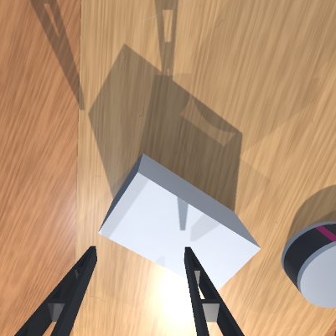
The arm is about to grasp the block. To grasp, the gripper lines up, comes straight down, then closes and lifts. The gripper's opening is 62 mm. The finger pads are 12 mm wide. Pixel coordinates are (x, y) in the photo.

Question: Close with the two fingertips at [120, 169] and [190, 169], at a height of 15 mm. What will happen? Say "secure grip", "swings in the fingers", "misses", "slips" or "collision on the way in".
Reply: slips
